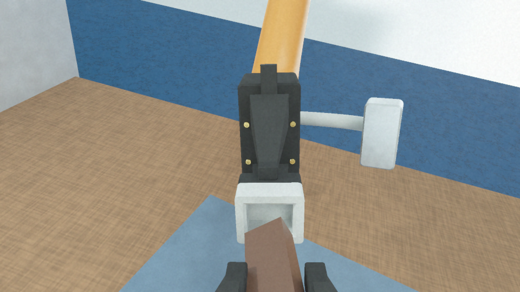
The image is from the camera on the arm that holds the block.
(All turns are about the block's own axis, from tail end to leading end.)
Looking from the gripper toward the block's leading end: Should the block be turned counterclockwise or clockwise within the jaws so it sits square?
clockwise

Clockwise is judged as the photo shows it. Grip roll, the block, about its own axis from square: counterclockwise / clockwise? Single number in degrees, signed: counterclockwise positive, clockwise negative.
+26

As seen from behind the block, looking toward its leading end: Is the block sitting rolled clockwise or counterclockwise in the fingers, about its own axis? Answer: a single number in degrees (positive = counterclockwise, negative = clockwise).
+26
